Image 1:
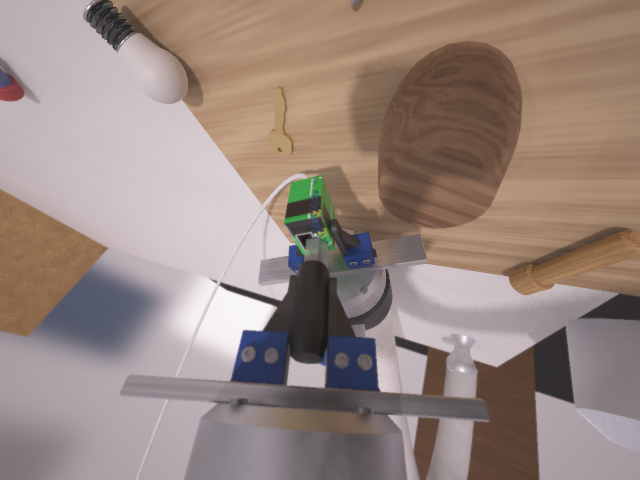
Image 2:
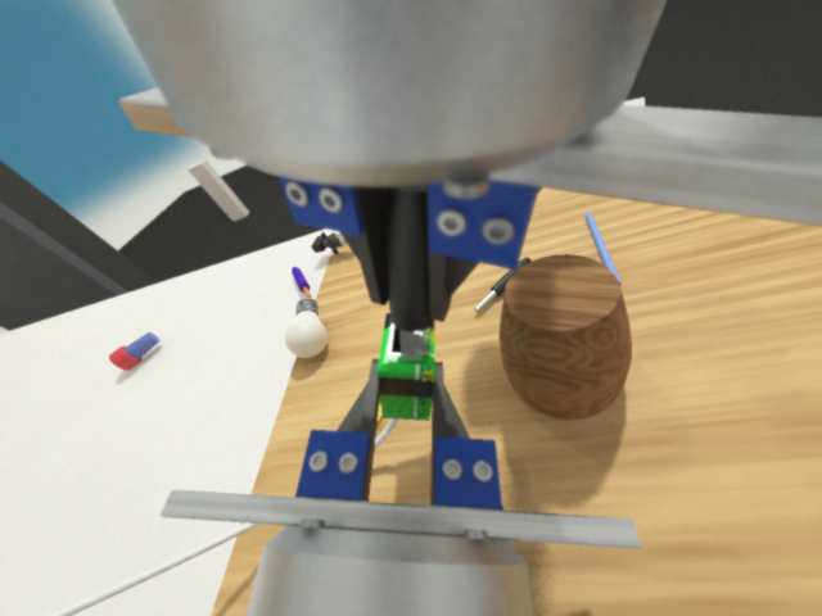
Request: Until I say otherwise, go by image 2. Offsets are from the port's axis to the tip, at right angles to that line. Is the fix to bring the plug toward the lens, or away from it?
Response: Away from the lens, 3.6 mm.

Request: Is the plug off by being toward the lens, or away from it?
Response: Toward the lens, 3.6 mm.

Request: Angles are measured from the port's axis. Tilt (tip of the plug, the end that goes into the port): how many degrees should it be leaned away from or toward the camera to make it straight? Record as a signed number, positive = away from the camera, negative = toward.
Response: 3°

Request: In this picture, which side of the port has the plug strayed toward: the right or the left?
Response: It has strayed toward the right.
